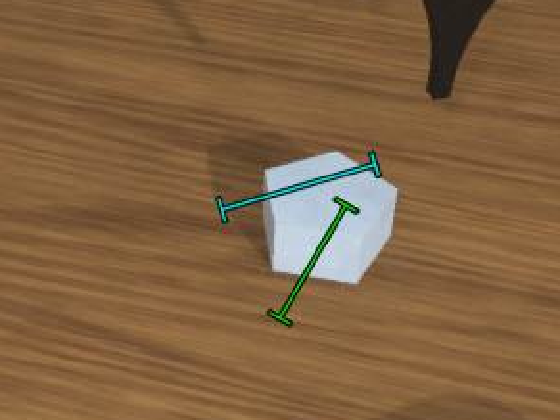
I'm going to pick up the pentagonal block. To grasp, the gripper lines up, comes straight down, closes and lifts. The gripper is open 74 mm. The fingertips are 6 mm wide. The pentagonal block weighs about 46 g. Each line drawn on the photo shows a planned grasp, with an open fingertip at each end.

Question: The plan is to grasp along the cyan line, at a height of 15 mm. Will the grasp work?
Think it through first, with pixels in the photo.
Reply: Open fingertips: (221, 209) and (375, 164)
Way in: clear.
The fingers overlap it by 11 mm from their tips.
Width at the pads: 38 mm
Once gripped, the pads press on it about 20° from head-on.
Weight: about 46 g
Center of mass: (325, 216), 20 mm horizontally from the middle of where it's gripped
The pads can hold that.
Answer: Yes.
